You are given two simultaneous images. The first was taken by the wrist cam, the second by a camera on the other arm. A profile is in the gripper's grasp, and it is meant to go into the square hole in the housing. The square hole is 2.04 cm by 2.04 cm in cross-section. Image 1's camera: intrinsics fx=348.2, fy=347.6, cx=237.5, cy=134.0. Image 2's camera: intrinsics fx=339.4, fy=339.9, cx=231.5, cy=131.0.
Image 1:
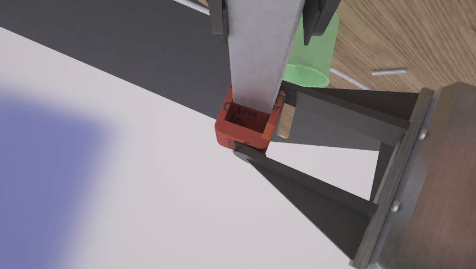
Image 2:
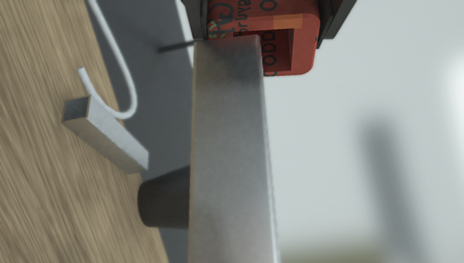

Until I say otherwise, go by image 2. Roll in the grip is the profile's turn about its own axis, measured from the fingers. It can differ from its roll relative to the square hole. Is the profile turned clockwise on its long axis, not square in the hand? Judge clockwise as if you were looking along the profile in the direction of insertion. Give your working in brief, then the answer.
Across its tip, its midline runs from (199, 63) to (261, 56)
Square in the fingers, that would run from (203, 68) to (259, 49)
So it's rolled about 18° clockwise
Answer: yes
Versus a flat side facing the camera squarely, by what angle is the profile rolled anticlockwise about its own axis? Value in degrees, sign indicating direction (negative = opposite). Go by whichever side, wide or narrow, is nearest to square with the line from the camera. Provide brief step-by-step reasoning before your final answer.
Across its tip, its midline runs from (199, 63) to (261, 56)
Square to the camera, that would run from (199, 60) to (261, 58)
So it's rolled about 7° anticlockwise
Answer: 7
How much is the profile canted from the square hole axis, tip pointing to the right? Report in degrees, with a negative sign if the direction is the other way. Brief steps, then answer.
Tip at (230, 59)
50 mm back along its center line: (236, 216)
If it were straight, that would be at (226, 216)
The difference has a component of 10.1 px to the right
At about 3.95 px/mm, that's 10.1 / 3.95 = 2.6 mm
Its back end leans asin(2.6 / 50) = 3° that way, so its tip points to the left
Answer: -3
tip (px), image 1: (257, 90)
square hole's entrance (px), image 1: (250, 108)
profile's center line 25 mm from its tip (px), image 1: (260, 69)
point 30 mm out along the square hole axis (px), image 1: (253, 83)
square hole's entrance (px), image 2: (260, 53)
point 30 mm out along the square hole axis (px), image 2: (262, 137)
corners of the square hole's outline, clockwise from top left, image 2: (225, 32), (294, 28), (291, 70), (232, 73)
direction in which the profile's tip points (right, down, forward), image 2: [-0.03, -0.89, 0.46]
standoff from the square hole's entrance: 2.2 mm
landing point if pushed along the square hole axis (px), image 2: (230, 54)
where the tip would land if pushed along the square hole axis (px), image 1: (257, 91)
